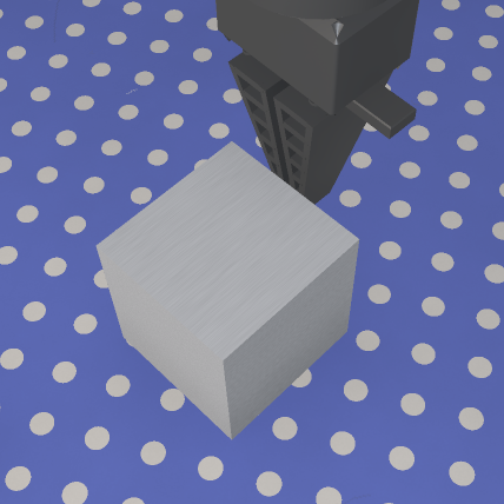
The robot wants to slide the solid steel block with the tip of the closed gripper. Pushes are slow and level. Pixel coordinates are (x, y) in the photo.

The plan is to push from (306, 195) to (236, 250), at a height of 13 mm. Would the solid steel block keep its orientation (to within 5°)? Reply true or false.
false
